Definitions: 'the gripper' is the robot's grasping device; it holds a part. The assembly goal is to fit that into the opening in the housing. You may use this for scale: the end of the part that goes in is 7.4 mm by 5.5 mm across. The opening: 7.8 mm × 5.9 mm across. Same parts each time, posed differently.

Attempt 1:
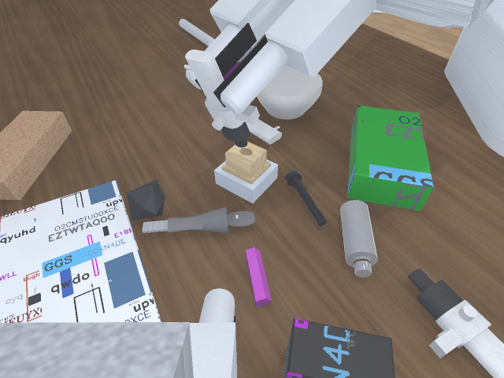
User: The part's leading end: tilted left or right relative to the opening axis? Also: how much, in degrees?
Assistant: right, 15.5°

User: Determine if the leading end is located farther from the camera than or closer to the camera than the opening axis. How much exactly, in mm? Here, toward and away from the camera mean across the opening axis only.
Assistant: closer, 4.4 mm

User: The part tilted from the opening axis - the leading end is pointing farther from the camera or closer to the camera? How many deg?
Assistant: farther, 14.0°
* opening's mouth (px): [246, 151]
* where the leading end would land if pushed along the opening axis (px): [242, 156]
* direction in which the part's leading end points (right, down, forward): [0.26, 0.47, 0.84]

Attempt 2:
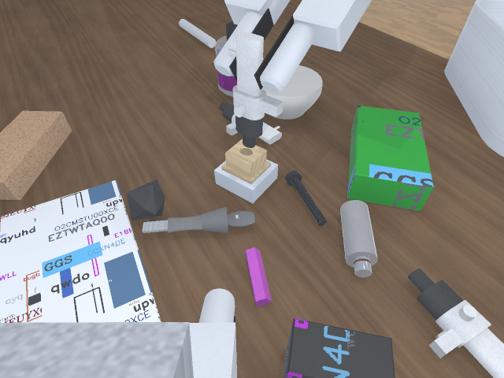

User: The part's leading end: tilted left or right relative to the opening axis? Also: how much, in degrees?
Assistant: left, 0.9°

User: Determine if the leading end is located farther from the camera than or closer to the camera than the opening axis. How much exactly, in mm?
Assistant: closer, 2.7 mm

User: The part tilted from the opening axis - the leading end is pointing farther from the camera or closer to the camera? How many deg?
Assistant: closer, 0.4°
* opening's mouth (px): [246, 151]
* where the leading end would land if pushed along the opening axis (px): [249, 154]
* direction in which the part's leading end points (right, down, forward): [-0.01, 0.70, 0.72]

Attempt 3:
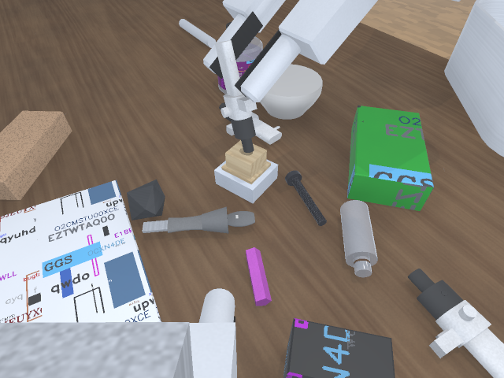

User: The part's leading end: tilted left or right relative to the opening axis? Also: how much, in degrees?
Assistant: right, 11.9°

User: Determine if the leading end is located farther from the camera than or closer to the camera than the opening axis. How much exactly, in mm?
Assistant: closer, 1.1 mm

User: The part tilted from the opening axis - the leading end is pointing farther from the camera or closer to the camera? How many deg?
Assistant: closer, 18.3°
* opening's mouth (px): [246, 151]
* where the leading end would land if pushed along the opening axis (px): [248, 152]
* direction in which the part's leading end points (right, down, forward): [0.22, 0.86, 0.46]

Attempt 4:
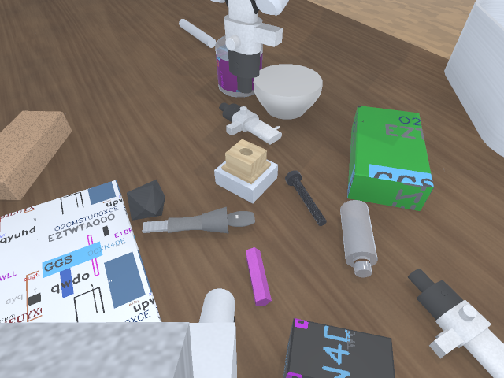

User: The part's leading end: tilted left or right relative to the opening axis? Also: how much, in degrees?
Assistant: 0.0°

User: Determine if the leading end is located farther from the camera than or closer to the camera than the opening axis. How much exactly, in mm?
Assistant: 0.0 mm

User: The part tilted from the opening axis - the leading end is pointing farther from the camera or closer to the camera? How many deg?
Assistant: 0.0°
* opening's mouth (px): [246, 151]
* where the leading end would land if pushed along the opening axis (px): [246, 151]
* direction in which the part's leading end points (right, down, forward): [0.00, 0.69, 0.72]

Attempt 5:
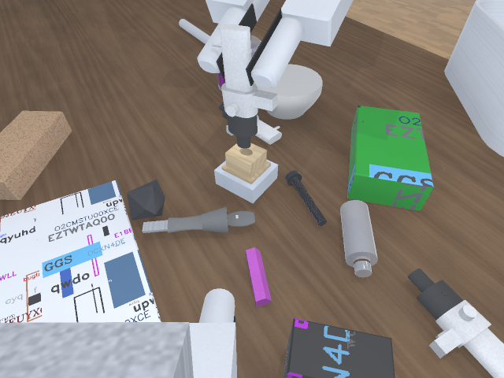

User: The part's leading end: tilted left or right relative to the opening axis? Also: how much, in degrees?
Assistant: right, 2.5°

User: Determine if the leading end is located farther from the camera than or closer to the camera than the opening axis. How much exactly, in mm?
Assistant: closer, 10.3 mm

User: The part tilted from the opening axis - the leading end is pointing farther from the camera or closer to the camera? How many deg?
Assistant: closer, 1.5°
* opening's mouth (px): [246, 151]
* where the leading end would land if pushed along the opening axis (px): [244, 163]
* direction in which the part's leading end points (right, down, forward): [0.05, 0.71, 0.70]

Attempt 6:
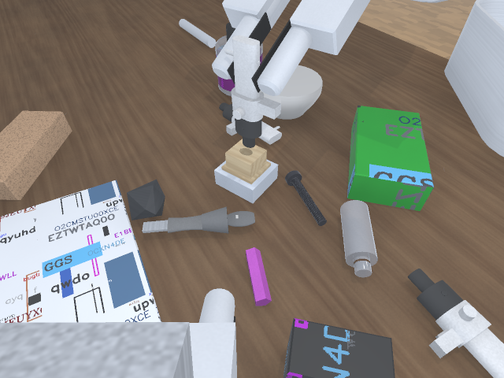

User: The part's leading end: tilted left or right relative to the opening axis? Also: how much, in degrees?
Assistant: right, 0.6°

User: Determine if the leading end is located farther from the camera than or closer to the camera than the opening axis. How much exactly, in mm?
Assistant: closer, 0.5 mm

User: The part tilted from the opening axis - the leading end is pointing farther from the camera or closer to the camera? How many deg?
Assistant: farther, 2.1°
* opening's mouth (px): [246, 151]
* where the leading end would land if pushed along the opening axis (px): [249, 152]
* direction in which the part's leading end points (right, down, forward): [0.01, 0.67, 0.75]
